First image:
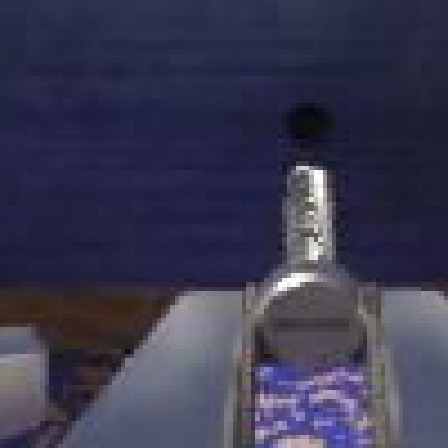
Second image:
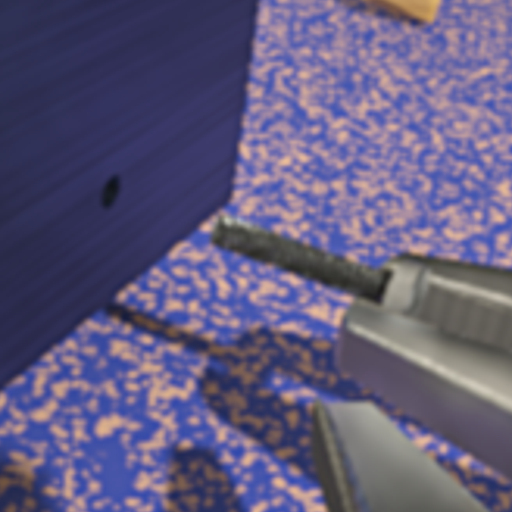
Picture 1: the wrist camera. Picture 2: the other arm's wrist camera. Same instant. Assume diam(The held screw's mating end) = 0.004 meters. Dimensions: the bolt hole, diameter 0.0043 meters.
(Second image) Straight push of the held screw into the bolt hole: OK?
Yes. It's lined up and straight, so guide it straight in.
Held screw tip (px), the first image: [310, 186]
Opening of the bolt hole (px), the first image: [309, 125]
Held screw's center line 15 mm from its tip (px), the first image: [310, 269]
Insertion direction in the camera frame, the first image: [0.00, -0.37, 0.93]
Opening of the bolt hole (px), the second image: [111, 191]
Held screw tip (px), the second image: [217, 229]
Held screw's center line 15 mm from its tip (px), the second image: [342, 274]
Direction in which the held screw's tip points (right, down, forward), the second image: [-0.86, -0.33, 0.39]
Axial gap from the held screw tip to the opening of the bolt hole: 13.7 mm
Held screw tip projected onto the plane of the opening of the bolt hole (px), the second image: [111, 191]
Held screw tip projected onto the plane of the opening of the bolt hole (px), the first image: [309, 125]
